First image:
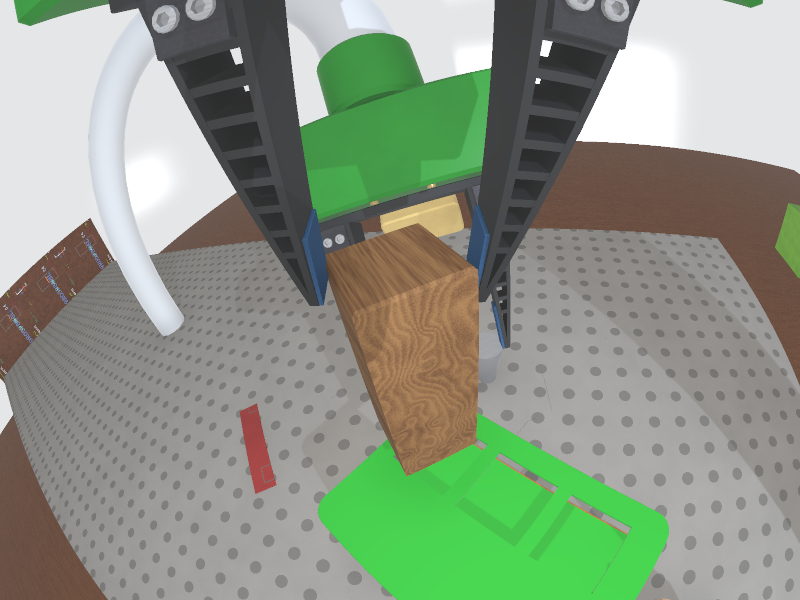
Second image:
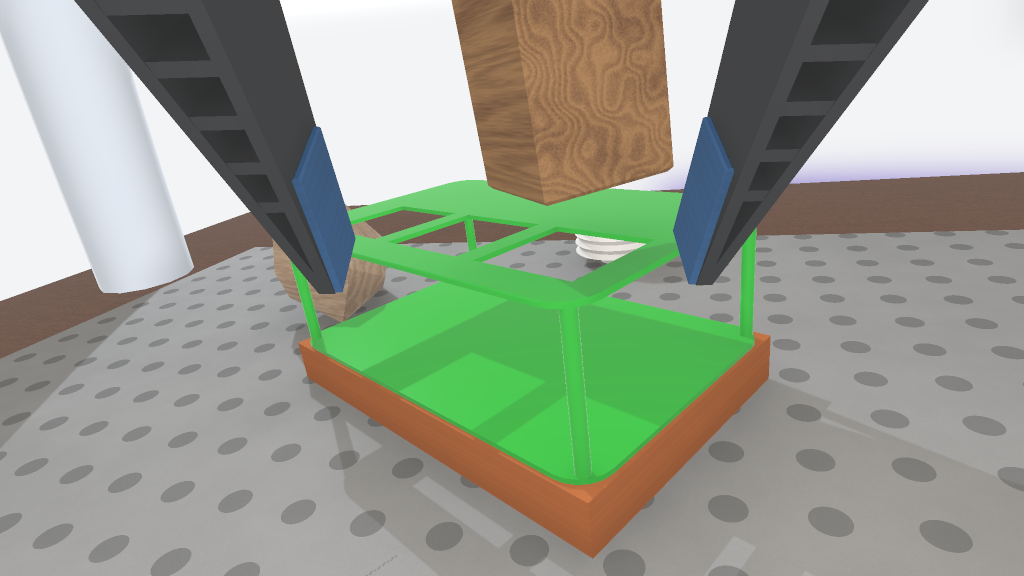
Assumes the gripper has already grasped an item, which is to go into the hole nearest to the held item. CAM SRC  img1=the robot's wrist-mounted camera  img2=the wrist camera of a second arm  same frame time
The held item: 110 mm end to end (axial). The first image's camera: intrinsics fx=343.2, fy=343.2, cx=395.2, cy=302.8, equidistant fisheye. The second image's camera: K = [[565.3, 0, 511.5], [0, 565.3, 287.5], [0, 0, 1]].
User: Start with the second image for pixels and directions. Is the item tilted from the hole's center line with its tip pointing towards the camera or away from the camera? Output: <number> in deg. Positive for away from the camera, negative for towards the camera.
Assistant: 1

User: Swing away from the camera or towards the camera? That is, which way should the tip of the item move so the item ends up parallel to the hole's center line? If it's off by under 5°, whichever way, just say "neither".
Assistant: neither

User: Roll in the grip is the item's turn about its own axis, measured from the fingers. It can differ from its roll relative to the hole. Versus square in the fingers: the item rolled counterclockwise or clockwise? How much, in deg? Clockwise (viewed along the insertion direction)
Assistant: 22° counterclockwise

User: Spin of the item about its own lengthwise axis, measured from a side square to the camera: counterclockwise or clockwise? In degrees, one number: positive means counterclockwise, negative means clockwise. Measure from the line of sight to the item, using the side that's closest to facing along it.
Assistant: 28

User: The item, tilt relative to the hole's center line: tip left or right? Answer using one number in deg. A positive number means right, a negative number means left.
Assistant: 3

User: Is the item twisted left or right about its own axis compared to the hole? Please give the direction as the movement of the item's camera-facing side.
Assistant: Left

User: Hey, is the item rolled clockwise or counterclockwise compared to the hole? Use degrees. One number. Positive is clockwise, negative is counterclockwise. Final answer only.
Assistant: 21
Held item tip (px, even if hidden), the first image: x=425, y=432
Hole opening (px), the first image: x=439, y=451
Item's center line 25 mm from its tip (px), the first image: x=420, y=407
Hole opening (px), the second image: x=563, y=250
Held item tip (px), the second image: x=575, y=180
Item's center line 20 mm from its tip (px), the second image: x=565, y=111
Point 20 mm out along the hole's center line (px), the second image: x=557, y=187
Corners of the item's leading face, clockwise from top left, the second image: x=493, y=188, x=596, y=161, x=667, y=171, x=547, y=206
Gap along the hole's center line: 21.8 mm
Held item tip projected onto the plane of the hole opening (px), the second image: x=580, y=250
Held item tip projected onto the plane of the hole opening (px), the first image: x=430, y=449

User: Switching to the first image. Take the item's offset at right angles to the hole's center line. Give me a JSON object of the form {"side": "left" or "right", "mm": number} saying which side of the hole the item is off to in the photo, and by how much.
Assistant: {"side": "left", "mm": 4.7}

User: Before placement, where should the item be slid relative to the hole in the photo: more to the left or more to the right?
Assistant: It should be slid more to the right.

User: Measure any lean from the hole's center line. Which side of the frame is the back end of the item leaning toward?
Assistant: Right

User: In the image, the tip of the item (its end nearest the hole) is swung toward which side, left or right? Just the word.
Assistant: left

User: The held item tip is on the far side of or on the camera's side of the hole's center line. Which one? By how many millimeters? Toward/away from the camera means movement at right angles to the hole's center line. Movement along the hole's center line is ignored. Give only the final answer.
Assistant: 3.3 mm to the far side

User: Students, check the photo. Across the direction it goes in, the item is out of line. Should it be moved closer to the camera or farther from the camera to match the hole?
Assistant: Closer
